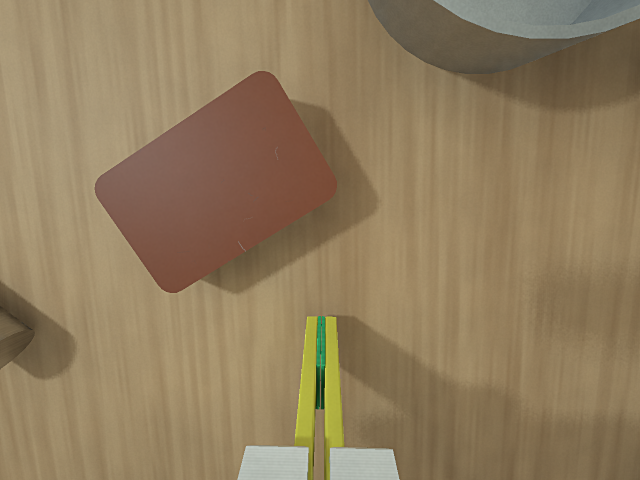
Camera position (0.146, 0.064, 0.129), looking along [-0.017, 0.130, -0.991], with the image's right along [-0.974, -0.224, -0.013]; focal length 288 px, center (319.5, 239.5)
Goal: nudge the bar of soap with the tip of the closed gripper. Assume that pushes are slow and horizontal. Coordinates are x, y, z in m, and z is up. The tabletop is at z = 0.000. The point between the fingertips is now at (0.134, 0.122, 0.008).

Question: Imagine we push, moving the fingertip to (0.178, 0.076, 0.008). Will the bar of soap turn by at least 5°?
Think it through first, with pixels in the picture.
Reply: The push goes from (321, 335) to (242, 212).
In the picture, it goes mostly up.
The center of mass is at (225, 189).
The push's line passes through the center of mass.
Pushing up, through the center of mass, slides it with almost no turn.
Answer: No.
